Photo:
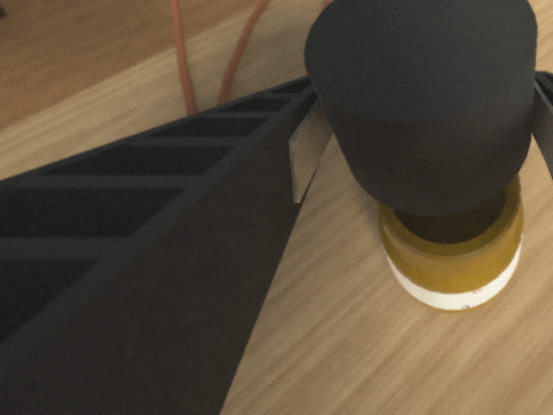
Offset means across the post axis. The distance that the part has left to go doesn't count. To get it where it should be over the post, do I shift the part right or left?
right

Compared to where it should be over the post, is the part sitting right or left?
left

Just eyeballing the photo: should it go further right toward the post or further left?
It should go further right.

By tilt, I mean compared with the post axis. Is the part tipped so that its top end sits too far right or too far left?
left

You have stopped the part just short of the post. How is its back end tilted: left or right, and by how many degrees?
Left, 2°

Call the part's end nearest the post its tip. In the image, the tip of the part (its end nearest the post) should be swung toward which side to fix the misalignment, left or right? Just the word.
left

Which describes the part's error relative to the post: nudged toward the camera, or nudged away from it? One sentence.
It's nudged away from the camera.

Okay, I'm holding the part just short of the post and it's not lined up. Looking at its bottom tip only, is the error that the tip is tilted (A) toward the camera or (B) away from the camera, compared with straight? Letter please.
A
